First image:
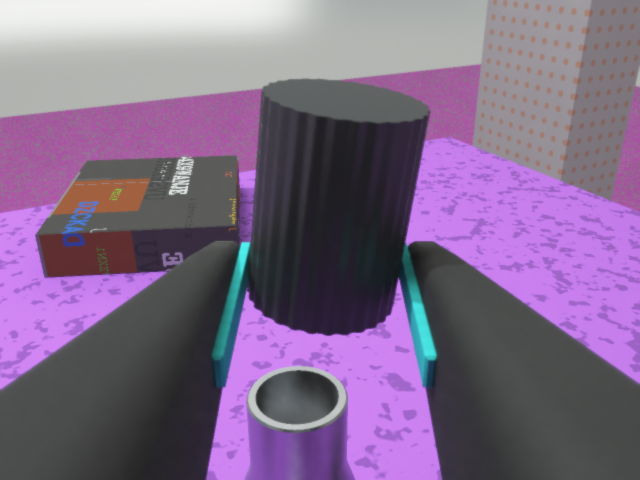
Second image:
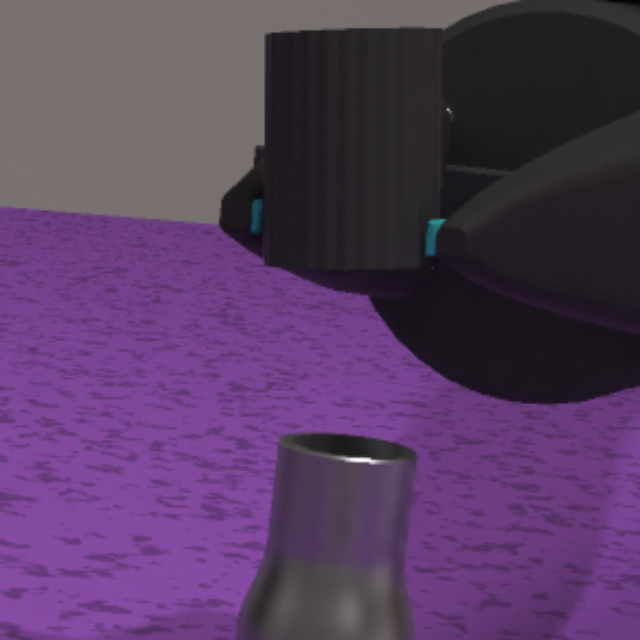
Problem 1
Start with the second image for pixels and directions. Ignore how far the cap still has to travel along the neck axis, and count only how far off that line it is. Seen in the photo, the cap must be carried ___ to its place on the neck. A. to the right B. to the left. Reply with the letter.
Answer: A

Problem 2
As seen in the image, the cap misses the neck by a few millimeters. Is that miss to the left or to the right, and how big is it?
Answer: To the left, 2.4 mm

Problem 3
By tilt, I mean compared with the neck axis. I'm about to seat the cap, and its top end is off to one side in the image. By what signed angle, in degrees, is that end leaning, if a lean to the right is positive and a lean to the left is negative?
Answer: -6°

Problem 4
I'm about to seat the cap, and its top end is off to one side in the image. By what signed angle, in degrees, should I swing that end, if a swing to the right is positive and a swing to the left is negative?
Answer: 6°

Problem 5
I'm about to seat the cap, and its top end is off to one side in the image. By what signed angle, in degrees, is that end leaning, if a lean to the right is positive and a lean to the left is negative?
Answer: -6°

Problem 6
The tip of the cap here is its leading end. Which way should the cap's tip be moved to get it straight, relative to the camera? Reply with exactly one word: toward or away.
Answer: away

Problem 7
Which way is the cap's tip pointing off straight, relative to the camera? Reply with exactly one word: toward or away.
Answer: toward

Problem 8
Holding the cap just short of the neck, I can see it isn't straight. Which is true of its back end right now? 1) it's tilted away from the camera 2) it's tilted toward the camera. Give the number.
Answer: 1

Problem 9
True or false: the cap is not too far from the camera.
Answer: False

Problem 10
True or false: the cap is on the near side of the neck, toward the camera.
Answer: False

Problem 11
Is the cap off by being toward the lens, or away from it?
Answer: Away from the lens, 5.5 mm.
